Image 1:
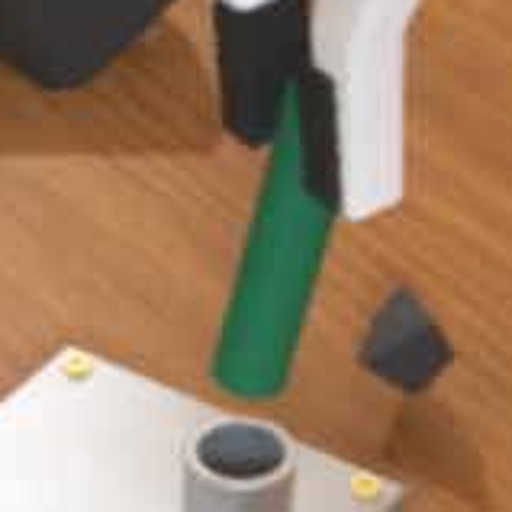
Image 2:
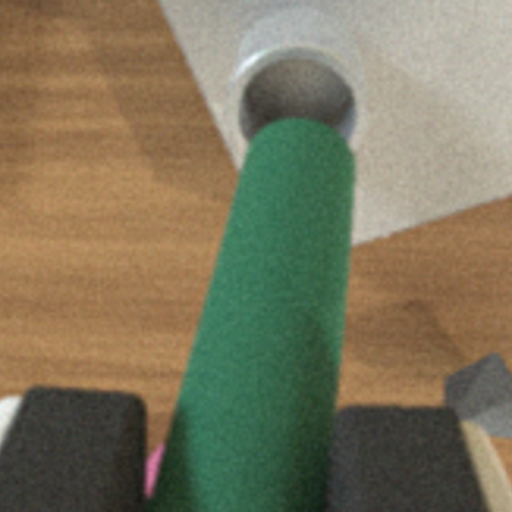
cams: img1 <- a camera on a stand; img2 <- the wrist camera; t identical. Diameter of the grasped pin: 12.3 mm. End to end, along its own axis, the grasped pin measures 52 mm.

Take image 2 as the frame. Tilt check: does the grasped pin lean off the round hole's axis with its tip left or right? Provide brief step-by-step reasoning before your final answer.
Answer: Tip at (300, 163)
30 mm back along its center line: (265, 360)
If it were straight, that would be at (294, 313)
The difference has a component of 26.3 px left
At about 12.63 px/mm, that's 26.3 / 12.63 = 2.1 mm
Its tail end leans asin(2.1 / 30) = 4° that way, so its tip points right
=> right

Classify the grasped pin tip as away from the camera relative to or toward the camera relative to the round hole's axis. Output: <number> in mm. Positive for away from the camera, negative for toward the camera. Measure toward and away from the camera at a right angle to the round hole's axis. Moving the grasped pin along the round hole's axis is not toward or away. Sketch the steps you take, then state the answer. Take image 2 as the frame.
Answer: Image 2: tip at (300, 163), round hole at (297, 115)
Image 1: tip at (246, 380), round hole at (240, 451)
Let g be the gap along the axis, d the offset away from image 2's camera, and s the offset to the right in image 2
s ≈ 0.6 mm
In image 2 it looks 5.2 mm out along the axis: 0.33 g + 0.94 d - 0.01 s = 5.2
In image 1 it looks 11.2 mm out along the axis: 0.78 g + 0.37 d + 0.5 s = 11.2
Solving: g = 13.6 mm, d = 0.8 mm
=> 0.8

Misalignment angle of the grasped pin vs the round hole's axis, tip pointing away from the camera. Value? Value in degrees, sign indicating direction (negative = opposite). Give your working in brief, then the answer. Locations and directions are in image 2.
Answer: Tip at (300, 163)
30 mm back along its center line: (265, 360)
If it were straight, that would be at (294, 313)
The difference has a component of 52.3 px away from the camera
At about 10.31 px/mm, that's 52.3 / 10.31 = 5.1 mm
Its tail end leans asin(5.1 / 30) = 10° that way, so its tip points toward the camera
=> -10
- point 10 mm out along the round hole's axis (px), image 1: (244, 401)
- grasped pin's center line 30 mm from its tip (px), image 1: (293, 219)
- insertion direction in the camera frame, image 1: [0.03, 0.70, 0.71]
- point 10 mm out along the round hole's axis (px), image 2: (296, 144)
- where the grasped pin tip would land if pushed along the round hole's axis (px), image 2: (302, 120)
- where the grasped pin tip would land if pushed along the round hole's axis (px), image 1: (242, 447)

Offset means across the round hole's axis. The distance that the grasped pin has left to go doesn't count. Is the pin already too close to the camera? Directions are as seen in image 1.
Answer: No

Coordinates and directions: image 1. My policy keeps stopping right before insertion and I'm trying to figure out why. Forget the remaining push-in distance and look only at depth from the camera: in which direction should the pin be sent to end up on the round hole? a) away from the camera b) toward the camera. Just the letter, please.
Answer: b
